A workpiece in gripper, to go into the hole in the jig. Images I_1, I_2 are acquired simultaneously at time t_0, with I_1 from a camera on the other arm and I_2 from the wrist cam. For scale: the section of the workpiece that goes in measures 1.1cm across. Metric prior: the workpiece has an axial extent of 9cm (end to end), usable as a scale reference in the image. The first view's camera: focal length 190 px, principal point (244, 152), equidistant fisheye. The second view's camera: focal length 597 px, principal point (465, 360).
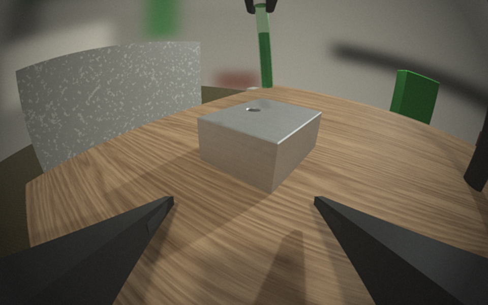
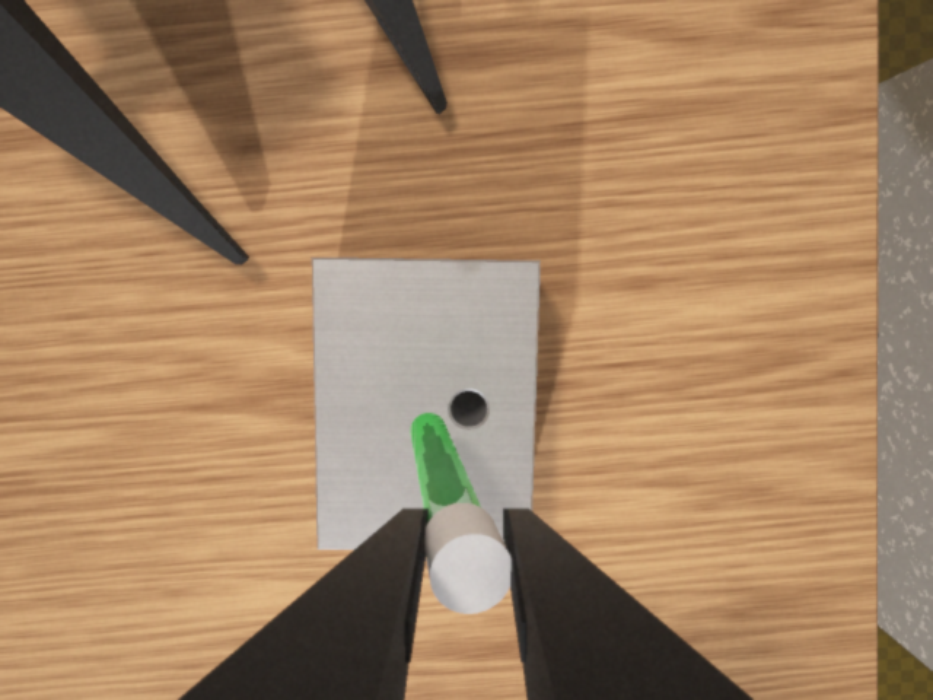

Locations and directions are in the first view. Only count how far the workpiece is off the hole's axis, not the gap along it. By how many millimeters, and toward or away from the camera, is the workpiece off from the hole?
5.4 mm toward the camera.
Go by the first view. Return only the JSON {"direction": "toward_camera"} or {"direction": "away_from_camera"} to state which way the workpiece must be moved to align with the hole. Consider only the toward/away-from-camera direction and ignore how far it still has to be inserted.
{"direction": "away_from_camera"}
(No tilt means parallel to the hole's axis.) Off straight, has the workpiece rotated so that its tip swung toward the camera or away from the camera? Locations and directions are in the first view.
Toward the camera
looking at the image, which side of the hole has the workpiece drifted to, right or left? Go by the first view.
right
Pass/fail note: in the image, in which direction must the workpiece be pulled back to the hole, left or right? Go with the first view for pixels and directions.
Left
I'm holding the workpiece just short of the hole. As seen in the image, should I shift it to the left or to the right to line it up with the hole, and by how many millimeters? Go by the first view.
To the left, 11.3 mm
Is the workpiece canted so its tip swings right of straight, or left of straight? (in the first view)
Right
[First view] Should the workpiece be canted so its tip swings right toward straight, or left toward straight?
Left
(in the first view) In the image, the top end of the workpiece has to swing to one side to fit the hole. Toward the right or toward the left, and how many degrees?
Toward the right, 6.7°
